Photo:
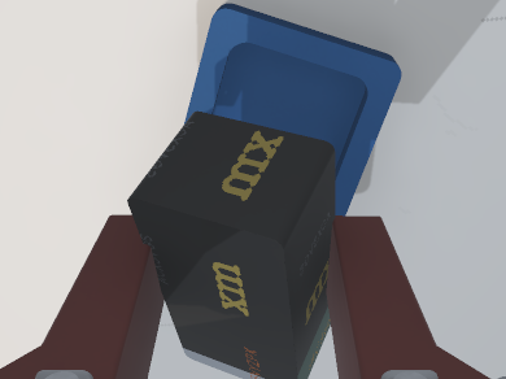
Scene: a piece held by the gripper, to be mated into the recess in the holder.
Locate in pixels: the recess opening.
[264, 178]
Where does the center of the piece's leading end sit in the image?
[272, 224]
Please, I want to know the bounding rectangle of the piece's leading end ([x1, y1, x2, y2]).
[190, 109, 336, 315]
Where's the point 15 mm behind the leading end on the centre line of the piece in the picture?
[239, 283]
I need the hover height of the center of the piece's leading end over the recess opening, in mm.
22.3 mm
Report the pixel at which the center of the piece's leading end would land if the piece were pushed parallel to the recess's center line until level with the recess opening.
[275, 180]
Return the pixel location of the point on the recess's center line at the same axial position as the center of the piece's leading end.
[259, 221]
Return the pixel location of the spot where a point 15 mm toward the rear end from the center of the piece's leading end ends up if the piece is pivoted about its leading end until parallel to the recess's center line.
[269, 263]
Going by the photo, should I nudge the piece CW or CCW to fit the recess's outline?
Nudge it 17° CW.
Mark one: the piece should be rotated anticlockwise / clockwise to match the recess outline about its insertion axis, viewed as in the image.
clockwise
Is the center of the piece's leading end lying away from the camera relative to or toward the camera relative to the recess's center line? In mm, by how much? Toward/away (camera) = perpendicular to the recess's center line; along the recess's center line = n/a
Away, 0.4 mm
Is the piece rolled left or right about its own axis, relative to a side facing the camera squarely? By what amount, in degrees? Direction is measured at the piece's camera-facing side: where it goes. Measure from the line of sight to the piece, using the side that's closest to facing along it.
Left, 22°
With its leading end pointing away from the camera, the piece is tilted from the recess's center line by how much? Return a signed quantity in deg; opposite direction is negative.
-27
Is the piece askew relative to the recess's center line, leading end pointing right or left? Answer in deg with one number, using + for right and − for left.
20
